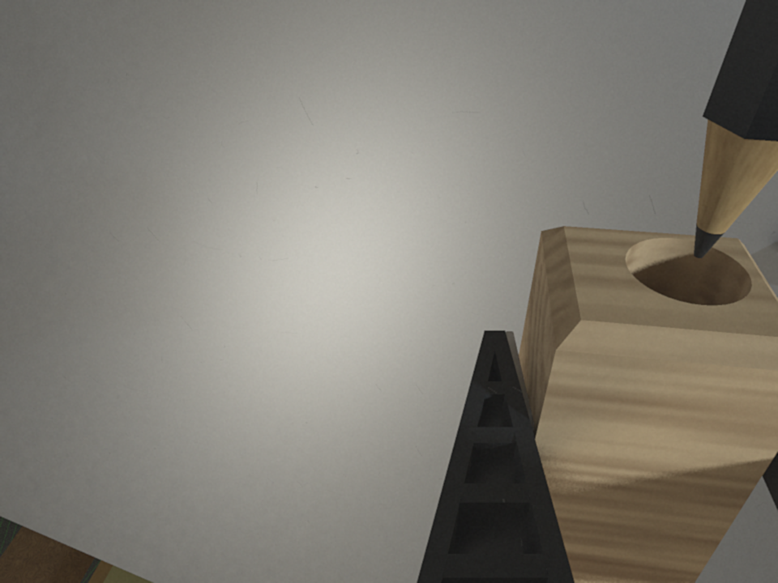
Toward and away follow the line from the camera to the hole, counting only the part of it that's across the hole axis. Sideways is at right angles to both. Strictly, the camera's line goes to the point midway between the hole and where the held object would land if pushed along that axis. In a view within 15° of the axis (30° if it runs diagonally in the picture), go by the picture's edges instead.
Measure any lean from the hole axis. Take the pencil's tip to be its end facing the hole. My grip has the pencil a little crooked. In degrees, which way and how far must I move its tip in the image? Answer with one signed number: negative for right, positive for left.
-2°

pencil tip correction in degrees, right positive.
2

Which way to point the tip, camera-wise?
Toward the camera.

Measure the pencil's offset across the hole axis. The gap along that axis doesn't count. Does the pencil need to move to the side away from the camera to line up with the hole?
Yes

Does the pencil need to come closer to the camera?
No.

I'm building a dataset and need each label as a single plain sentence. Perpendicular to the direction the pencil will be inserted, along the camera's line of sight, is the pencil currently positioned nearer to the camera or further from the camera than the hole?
It is positioned nearer to the camera.
